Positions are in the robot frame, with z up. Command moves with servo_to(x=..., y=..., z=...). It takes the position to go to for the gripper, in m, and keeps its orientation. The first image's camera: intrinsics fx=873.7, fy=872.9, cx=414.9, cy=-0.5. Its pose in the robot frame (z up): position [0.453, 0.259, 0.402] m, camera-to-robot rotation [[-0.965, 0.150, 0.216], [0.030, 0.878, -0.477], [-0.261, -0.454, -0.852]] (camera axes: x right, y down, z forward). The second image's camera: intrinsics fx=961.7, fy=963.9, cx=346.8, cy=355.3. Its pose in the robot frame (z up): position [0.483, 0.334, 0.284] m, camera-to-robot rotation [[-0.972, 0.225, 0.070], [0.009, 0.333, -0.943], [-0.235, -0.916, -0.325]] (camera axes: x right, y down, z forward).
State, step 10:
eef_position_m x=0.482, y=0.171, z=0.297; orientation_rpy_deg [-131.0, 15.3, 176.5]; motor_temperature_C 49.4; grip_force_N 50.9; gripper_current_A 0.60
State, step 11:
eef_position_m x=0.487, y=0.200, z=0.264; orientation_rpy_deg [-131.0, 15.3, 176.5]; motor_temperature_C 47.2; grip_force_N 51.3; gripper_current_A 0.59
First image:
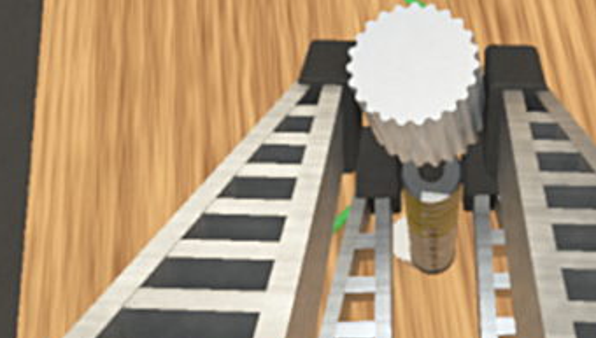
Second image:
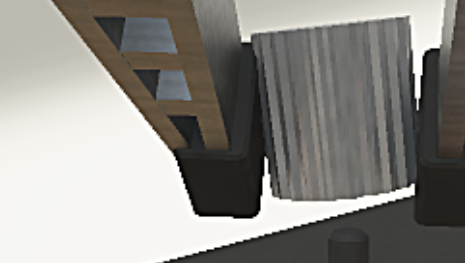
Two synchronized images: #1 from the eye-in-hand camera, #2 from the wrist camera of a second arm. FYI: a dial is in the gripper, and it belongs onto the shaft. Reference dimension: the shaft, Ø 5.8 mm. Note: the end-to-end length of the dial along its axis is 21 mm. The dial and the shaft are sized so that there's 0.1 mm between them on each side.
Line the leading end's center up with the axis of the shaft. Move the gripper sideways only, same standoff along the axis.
servo_to(x=0.487, y=0.199, z=0.264)
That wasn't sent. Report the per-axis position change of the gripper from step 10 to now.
x=0.005, y=0.029, z=-0.033
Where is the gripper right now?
x=0.487, y=0.200, z=0.264
